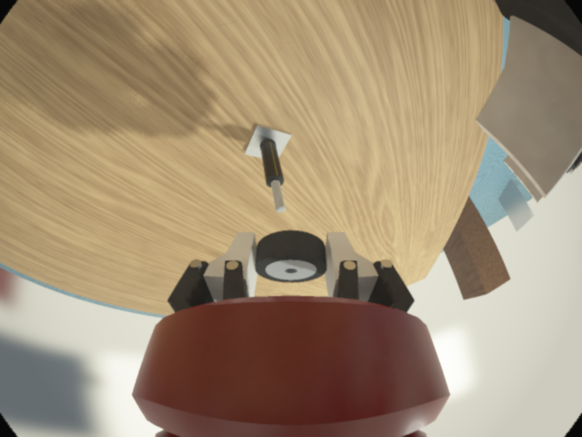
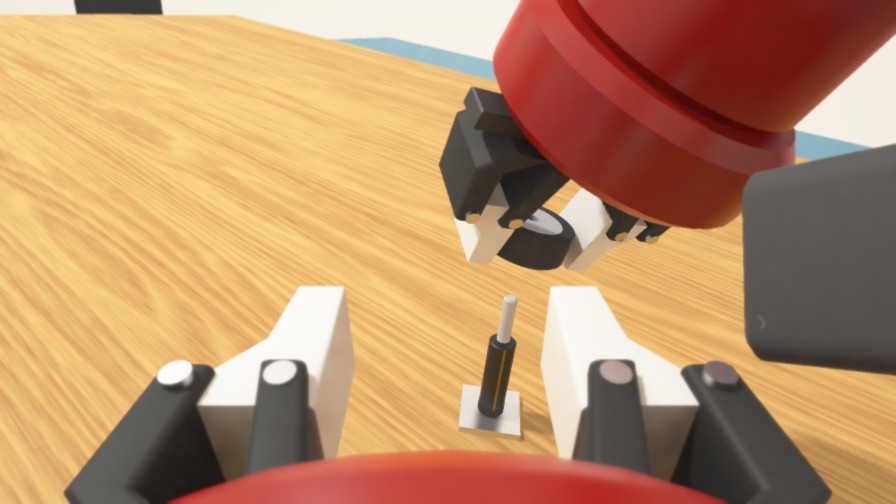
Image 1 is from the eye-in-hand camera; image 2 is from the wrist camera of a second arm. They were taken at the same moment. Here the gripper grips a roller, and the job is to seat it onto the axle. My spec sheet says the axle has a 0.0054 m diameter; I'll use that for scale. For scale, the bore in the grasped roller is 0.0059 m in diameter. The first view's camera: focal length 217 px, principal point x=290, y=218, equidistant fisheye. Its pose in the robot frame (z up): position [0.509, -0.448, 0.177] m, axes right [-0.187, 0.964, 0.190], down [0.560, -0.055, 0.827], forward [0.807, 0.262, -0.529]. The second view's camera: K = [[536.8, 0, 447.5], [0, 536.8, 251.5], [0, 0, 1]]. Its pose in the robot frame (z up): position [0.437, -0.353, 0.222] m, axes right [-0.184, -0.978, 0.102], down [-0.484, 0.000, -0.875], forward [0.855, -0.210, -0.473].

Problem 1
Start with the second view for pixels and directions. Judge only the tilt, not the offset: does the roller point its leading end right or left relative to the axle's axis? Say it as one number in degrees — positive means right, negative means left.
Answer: -11
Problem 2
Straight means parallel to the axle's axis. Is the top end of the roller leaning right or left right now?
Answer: Right
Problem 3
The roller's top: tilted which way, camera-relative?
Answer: Away from the camera.
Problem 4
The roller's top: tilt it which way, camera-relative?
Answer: Toward the camera.
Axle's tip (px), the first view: x=280, y=210
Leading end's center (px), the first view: x=290, y=247
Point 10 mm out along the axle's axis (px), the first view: x=284, y=225
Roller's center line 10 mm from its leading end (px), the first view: x=290, y=266
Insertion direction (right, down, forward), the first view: [-0.19, -0.83, 0.53]
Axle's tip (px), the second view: x=511, y=297
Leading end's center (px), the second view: x=519, y=246
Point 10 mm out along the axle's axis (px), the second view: x=515, y=276
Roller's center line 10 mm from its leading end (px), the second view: x=529, y=223
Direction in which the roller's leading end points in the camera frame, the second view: [-0.30, 0.84, 0.45]
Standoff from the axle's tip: 23.4 mm
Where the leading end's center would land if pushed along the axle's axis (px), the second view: x=509, y=299
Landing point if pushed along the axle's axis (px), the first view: x=282, y=209
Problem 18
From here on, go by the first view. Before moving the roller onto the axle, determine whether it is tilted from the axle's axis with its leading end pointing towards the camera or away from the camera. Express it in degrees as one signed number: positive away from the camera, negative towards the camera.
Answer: 5
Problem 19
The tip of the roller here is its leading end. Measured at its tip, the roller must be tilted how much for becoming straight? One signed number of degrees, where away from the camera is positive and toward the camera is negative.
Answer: -5°
